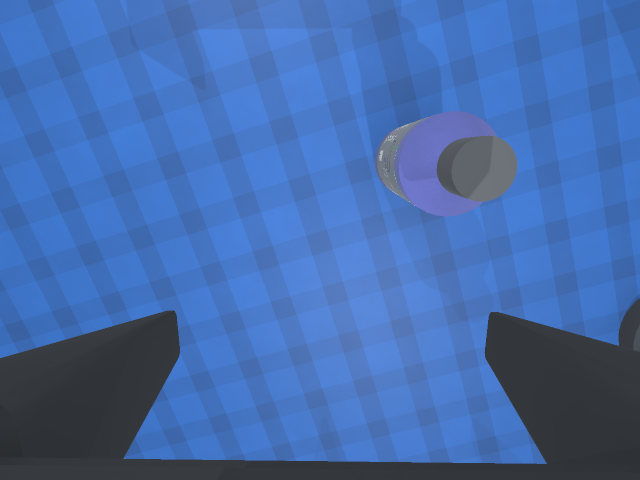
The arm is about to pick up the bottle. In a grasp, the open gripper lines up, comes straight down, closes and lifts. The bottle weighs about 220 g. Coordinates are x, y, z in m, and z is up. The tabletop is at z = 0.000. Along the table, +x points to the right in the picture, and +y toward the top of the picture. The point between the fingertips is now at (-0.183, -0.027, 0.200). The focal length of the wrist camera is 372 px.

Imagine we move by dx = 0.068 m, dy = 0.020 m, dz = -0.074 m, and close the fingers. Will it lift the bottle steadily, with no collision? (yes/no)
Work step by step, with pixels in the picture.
Open fingertips: (362, 230) and (564, 230)
Their height above the table: 0.126 m
Way in: clear.
Between the pads: nothing. They close 0.009 m to the side of it.
Answer: no

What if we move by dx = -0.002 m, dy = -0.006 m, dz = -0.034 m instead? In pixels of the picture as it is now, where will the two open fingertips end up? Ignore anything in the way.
(205, 307) and (447, 308)

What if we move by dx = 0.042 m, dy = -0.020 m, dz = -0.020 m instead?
(305, 356) and (567, 357)

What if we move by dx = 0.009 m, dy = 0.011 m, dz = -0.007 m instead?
(210, 294) and (507, 295)

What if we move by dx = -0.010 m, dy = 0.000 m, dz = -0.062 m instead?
(208, 273) and (414, 273)
